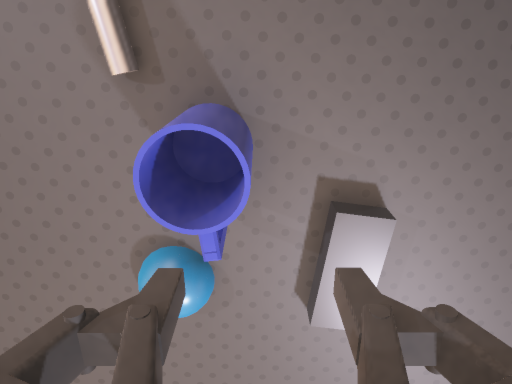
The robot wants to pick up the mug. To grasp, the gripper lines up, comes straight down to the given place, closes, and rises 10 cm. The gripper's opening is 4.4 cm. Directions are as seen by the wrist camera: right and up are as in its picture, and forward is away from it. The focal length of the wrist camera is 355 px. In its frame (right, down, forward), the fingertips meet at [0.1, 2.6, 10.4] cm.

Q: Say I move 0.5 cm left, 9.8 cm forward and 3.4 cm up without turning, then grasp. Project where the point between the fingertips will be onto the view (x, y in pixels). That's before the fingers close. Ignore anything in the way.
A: [249, 178]

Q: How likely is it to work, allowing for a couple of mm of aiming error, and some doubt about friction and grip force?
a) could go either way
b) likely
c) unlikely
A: c
